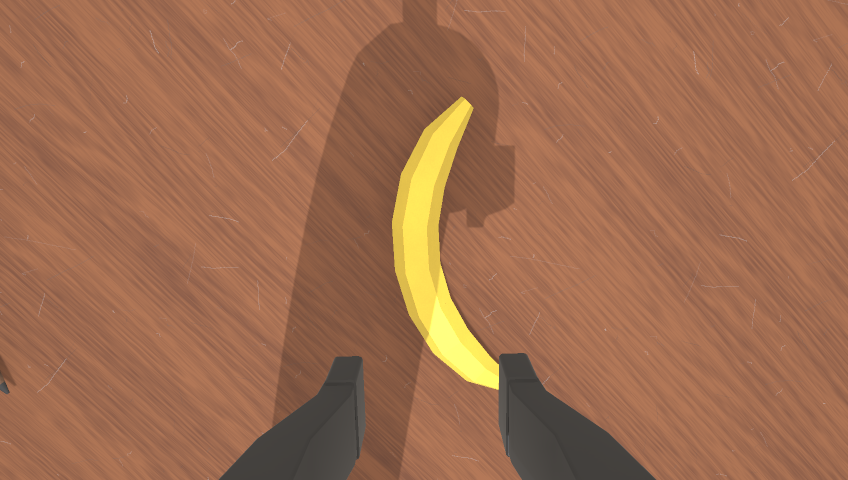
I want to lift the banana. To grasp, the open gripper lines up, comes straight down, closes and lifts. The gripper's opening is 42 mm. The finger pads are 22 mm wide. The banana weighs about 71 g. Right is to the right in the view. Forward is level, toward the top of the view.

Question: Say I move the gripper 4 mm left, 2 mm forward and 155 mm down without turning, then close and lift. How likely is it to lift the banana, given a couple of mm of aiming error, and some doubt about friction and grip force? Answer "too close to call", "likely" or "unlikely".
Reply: too close to call

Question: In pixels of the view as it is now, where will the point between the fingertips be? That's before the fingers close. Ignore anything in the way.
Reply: (421, 266)
